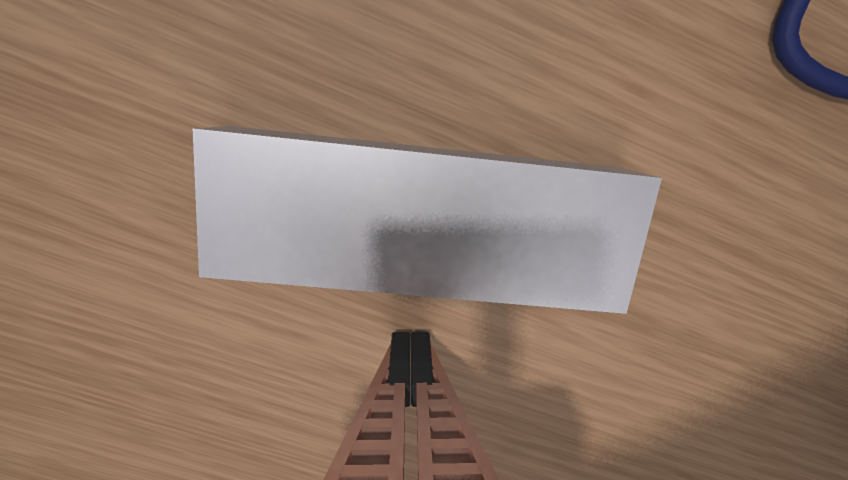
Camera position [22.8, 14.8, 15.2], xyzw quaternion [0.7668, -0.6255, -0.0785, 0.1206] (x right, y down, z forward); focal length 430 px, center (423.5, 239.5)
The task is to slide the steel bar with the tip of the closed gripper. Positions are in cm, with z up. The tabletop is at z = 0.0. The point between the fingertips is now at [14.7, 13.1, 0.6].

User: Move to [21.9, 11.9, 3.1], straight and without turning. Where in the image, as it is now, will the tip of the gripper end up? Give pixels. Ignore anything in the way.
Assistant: [505, 169]

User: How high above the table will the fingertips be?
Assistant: 3.1 cm

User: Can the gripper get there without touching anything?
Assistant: No
